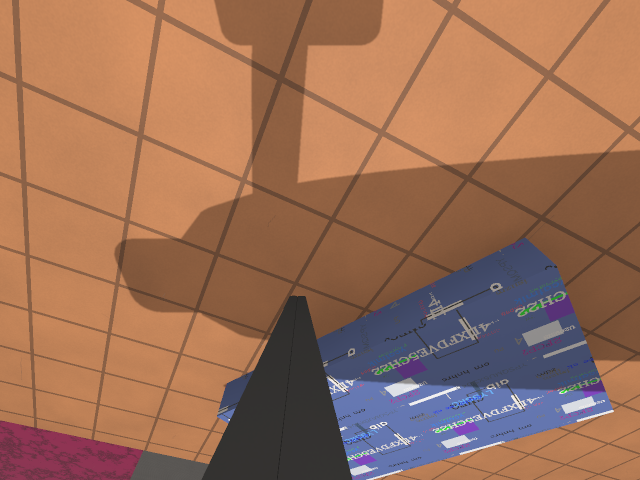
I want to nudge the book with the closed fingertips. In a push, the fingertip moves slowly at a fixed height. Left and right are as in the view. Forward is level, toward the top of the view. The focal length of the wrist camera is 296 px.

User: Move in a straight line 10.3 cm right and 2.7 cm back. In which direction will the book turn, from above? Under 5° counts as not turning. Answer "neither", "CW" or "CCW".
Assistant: CW

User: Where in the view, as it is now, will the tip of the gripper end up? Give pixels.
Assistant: (513, 344)

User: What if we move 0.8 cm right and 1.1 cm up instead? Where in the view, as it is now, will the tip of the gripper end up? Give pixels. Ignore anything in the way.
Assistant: (317, 322)

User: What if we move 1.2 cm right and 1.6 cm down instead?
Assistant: (326, 279)

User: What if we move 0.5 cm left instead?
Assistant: (287, 302)

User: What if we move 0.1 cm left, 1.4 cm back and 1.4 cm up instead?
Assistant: (295, 350)
